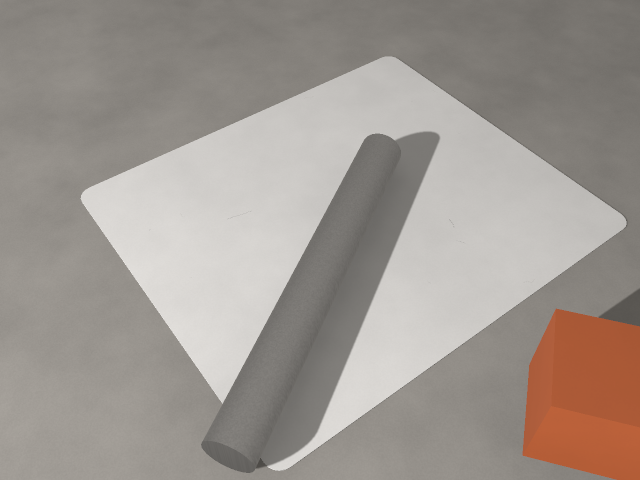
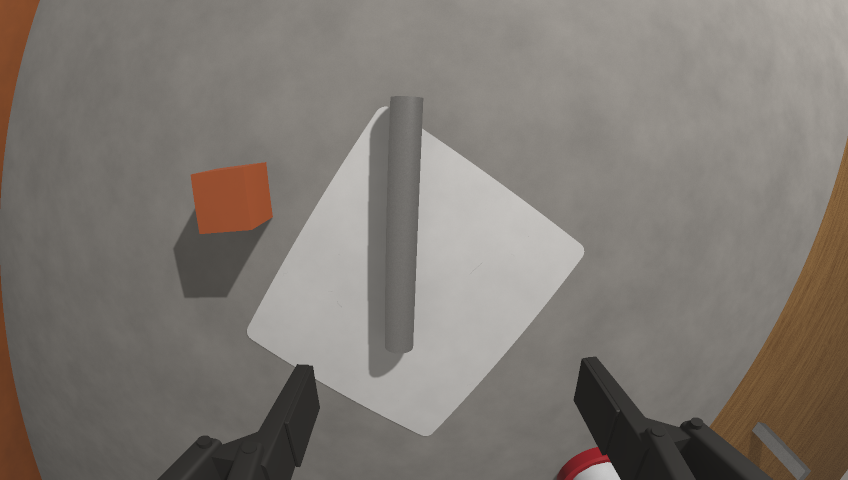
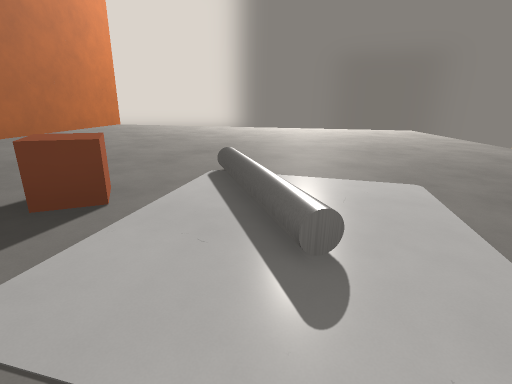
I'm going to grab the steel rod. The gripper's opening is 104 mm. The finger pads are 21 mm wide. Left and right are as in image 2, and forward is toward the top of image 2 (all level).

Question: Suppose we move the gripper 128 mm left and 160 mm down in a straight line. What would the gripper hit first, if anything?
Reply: Nothing
